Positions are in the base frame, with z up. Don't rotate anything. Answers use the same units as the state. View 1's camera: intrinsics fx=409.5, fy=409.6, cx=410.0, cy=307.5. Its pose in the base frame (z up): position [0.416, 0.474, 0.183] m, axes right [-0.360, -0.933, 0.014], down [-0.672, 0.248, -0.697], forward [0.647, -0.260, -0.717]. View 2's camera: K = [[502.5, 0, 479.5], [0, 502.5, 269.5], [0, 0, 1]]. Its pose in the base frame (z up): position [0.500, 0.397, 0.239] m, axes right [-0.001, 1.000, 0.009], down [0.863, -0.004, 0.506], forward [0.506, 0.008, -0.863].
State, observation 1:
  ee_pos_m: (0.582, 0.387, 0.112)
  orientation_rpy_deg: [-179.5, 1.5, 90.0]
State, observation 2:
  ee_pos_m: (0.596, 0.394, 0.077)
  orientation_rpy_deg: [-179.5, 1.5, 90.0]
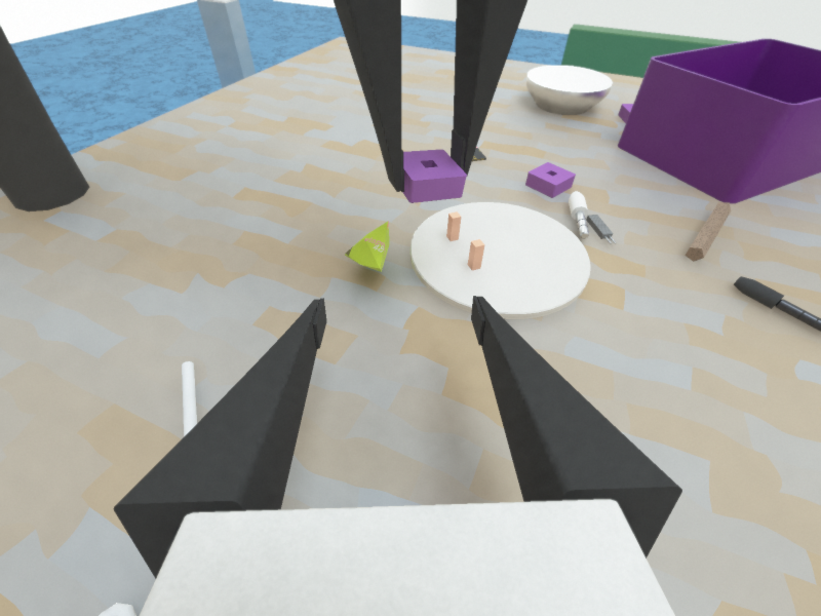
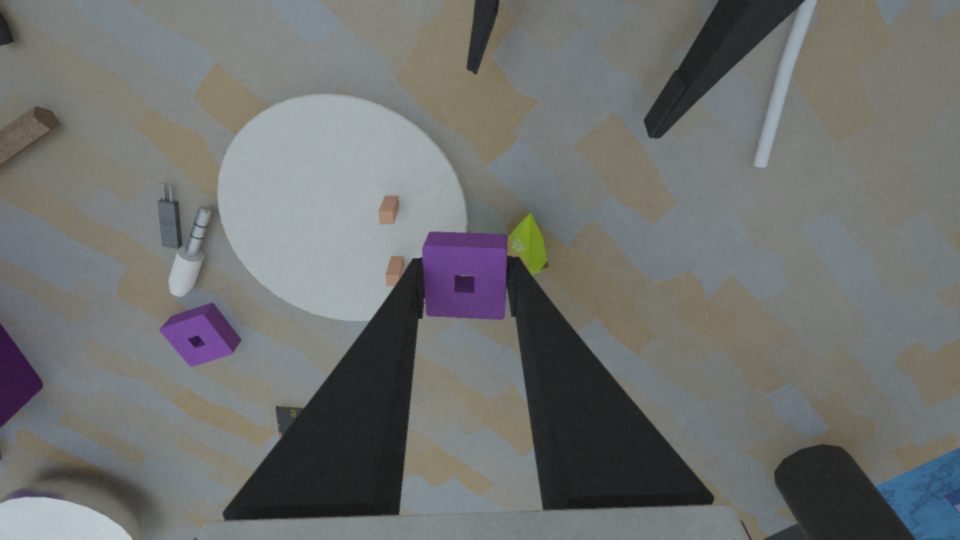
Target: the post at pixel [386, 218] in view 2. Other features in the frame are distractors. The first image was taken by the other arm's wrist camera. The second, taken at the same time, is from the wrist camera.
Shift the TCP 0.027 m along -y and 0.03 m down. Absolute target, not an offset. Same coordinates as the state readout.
(0.596, 0.367, 0.047)
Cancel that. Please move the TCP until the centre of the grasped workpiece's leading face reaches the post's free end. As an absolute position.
(0.597, 0.356, 0.029)
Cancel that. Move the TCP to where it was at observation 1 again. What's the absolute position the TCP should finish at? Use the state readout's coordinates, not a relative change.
(0.582, 0.387, 0.112)
